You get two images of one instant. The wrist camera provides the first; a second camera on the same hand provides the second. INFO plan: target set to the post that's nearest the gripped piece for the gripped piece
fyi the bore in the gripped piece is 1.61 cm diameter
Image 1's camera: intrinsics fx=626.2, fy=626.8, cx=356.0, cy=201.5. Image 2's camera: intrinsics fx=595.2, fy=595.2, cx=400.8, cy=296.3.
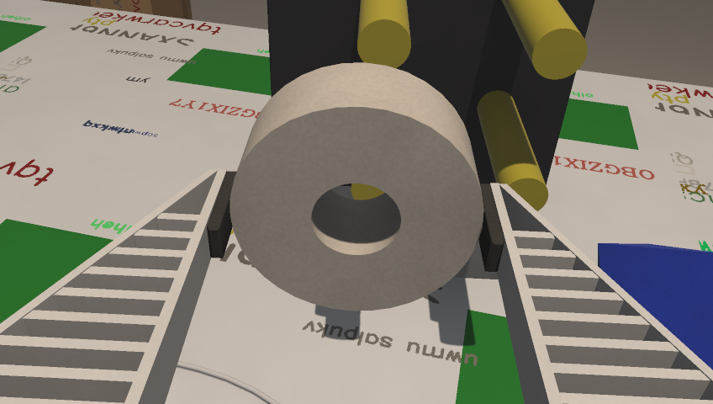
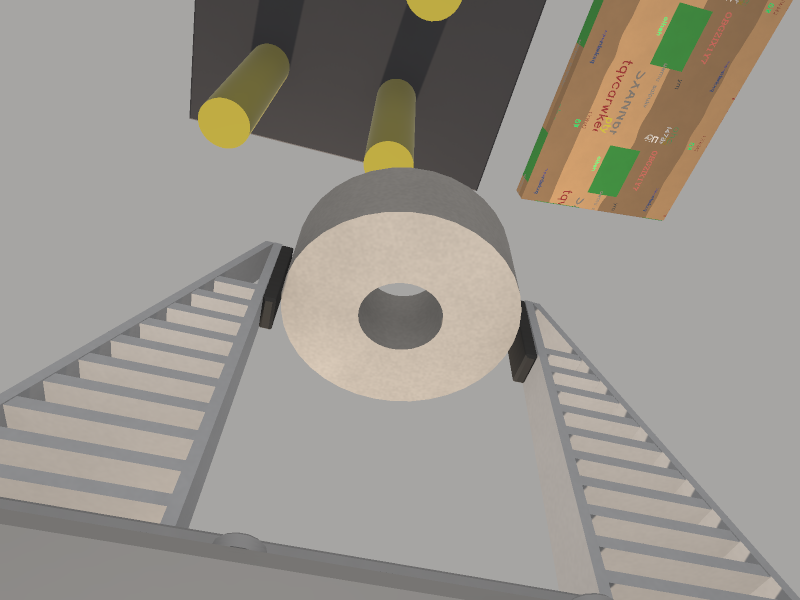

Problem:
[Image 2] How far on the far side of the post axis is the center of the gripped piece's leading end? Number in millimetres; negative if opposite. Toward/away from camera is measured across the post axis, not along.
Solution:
-2.3
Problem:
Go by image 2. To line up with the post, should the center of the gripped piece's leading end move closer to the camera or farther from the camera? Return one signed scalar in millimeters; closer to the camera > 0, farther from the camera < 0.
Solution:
-2.3
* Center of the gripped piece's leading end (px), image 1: (359, 167)
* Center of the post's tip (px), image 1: (384, 45)
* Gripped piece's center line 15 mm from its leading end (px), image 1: (356, 211)
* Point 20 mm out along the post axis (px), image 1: (384, 77)
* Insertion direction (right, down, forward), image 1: [0.03, -0.59, 0.81]
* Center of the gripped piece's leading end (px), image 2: (402, 265)
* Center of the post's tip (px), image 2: (388, 165)
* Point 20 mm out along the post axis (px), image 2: (384, 196)
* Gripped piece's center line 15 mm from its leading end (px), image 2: (400, 308)
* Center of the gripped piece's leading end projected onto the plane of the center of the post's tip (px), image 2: (408, 159)
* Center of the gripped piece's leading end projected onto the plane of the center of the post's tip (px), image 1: (364, 56)
